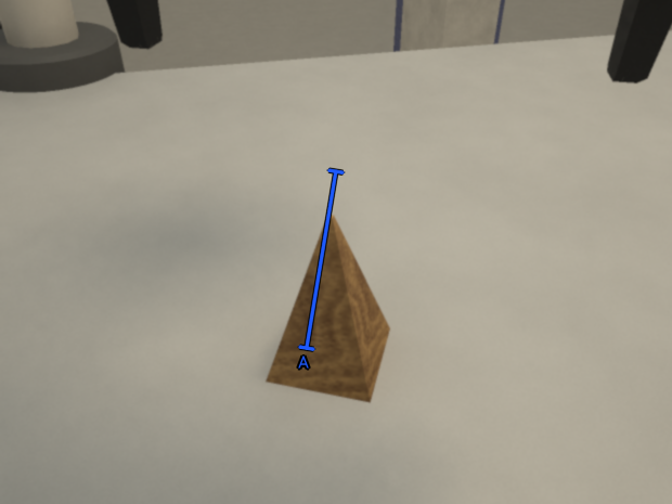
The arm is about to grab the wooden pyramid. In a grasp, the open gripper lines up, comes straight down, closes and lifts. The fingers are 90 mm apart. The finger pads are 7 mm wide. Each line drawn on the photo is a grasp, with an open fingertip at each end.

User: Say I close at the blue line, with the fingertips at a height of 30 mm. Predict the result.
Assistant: It's held firmly, and lifts cleanly.
